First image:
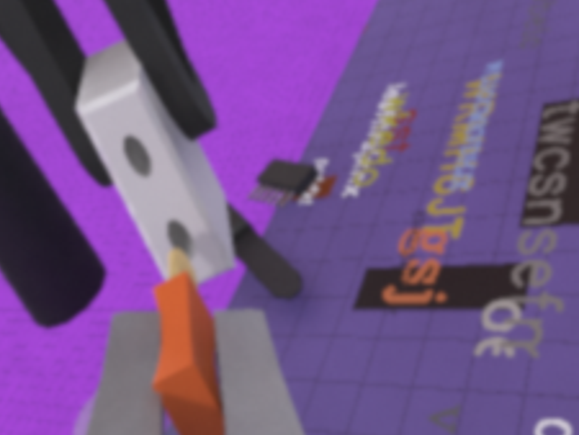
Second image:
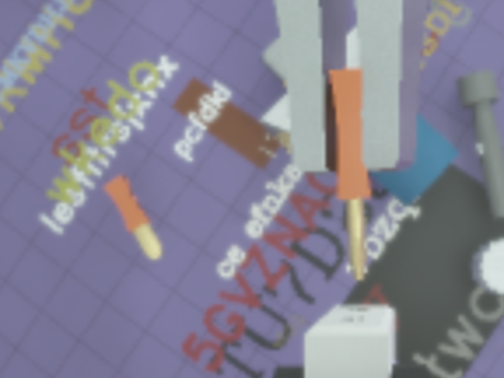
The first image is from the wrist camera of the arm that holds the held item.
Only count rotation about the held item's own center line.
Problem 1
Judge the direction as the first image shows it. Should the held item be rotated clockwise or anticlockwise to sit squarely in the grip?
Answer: clockwise
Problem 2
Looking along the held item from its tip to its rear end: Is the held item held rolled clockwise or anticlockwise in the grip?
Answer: clockwise
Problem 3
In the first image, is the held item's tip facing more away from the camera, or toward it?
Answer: away
